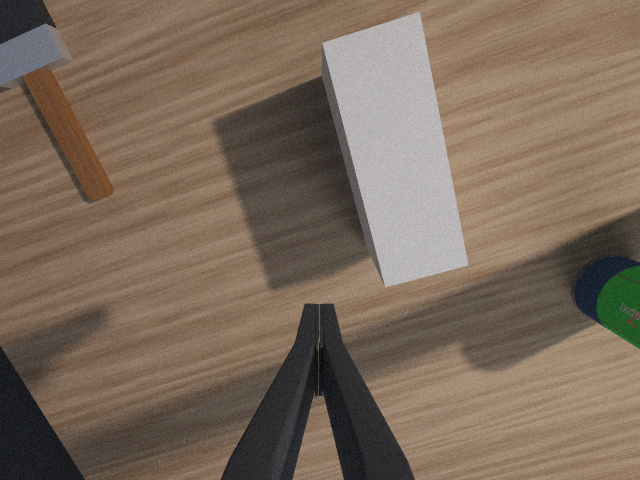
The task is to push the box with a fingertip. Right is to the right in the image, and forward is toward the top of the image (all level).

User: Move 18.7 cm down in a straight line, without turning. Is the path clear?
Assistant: Yes.
